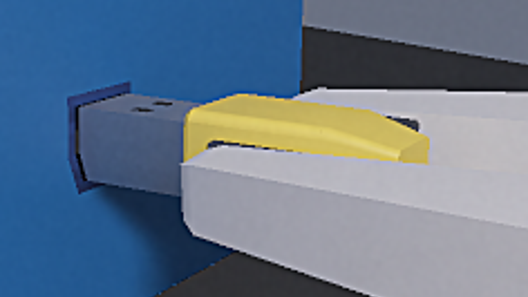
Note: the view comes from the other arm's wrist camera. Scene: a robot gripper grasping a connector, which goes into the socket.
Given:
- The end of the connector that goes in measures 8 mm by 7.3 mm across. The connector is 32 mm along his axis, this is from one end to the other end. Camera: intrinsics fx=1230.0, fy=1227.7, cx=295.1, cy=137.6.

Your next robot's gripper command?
It's lined up and straight, so push it straight in.
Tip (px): (102, 137)
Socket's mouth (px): (100, 137)
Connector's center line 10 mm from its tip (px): (192, 150)
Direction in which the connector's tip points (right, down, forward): [-0.90, -0.13, 0.42]
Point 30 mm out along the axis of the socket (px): (390, 182)
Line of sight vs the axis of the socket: 56°

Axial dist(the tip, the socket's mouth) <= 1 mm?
Yes
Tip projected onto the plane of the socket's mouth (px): (100, 136)
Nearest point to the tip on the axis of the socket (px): (101, 137)
